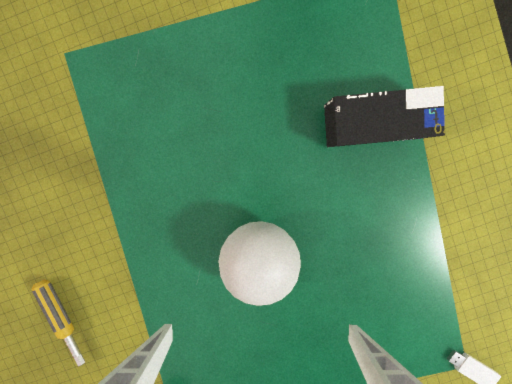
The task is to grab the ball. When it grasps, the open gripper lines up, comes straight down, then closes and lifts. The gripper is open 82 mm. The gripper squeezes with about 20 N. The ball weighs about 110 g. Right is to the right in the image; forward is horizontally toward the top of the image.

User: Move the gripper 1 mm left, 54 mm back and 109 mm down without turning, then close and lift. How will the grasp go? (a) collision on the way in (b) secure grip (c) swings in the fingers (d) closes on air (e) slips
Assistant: d

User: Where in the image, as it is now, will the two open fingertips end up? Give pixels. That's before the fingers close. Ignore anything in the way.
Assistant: [209, 319] and [307, 320]

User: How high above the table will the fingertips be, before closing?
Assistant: 47 mm

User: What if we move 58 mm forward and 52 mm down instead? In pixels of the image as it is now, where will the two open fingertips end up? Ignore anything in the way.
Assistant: [193, 196] and [327, 196]

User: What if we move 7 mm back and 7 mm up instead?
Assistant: [168, 355] and [353, 356]

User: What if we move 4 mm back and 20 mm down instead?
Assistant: [183, 317] and [337, 318]

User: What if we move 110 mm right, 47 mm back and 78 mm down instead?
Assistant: [354, 334] and [467, 334]

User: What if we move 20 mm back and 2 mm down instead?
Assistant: [174, 368] and [346, 369]

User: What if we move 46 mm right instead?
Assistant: [271, 333] and [449, 333]

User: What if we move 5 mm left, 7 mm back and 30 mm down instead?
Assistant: [179, 314] and [324, 314]
